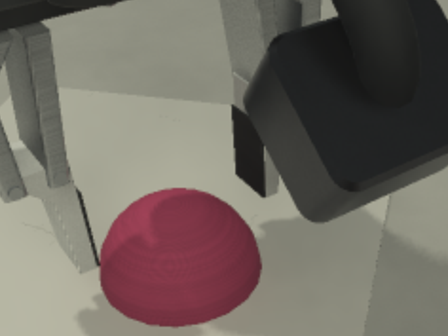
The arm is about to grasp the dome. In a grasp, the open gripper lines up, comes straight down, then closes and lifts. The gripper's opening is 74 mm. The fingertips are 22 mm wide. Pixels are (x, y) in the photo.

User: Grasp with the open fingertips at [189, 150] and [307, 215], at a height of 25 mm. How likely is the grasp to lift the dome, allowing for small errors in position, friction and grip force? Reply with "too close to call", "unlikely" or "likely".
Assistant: unlikely
